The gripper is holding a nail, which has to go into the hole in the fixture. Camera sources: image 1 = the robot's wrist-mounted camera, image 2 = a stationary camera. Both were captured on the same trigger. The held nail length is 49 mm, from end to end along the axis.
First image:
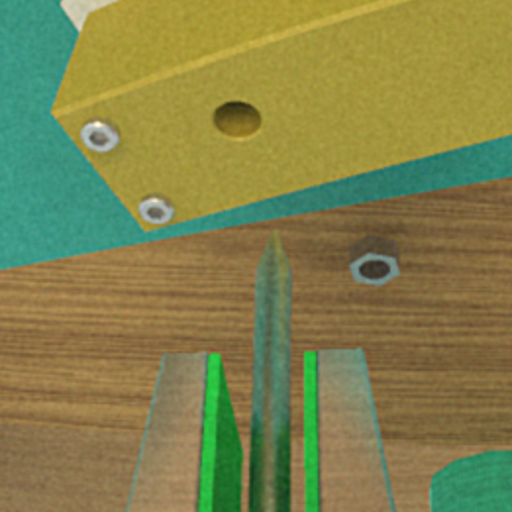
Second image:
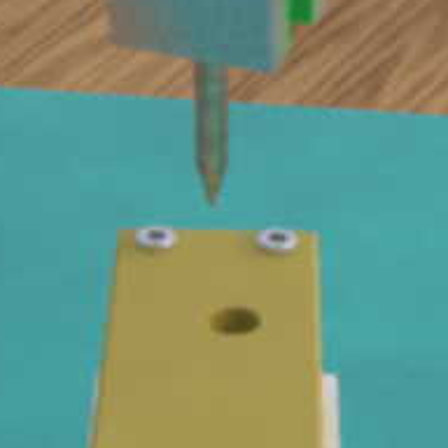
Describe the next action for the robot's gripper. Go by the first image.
Move the nail 0.6 cm left. Then guide it straight in.
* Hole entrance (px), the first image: x=237, y=121
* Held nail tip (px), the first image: x=274, y=231
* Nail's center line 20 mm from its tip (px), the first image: x=271, y=372
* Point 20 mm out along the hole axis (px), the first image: x=224, y=230
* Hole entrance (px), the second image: x=232, y=319
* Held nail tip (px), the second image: x=212, y=205
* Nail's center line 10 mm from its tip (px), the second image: x=211, y=133
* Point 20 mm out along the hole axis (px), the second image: x=234, y=182
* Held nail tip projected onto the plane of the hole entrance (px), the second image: x=211, y=341
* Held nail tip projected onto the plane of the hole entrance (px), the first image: x=281, y=123
